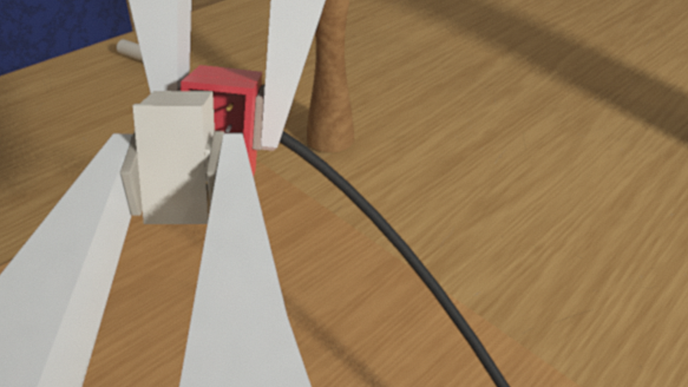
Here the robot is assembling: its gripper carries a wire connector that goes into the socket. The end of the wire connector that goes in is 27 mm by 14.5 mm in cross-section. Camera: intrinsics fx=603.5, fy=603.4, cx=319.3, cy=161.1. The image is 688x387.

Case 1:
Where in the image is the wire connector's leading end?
(186, 142)
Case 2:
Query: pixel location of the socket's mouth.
(214, 142)
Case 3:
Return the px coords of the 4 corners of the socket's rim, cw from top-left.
(187, 88), (246, 94), (239, 193), (184, 187)
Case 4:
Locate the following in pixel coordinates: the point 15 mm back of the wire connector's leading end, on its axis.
(175, 161)
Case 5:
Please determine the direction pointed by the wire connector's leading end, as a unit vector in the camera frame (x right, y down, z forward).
[-0.03, -0.33, 0.94]
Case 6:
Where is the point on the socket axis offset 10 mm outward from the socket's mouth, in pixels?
(207, 154)
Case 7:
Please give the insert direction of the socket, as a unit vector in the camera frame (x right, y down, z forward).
[0.01, -0.32, 0.95]
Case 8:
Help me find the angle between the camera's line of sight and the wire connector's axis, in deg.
20°
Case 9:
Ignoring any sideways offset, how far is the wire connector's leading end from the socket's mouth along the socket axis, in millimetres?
4 mm
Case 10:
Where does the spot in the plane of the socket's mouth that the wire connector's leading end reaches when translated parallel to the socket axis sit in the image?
(189, 138)
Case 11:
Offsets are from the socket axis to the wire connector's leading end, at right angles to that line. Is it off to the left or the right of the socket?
left
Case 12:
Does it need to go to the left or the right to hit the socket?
right
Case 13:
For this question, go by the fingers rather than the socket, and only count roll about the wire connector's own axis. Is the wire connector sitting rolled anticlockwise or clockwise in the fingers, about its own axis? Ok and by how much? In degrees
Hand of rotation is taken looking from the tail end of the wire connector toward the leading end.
0°
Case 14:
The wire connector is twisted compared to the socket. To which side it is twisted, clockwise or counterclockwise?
Counterclockwise
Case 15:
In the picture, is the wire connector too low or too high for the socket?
It's too high in the picture.
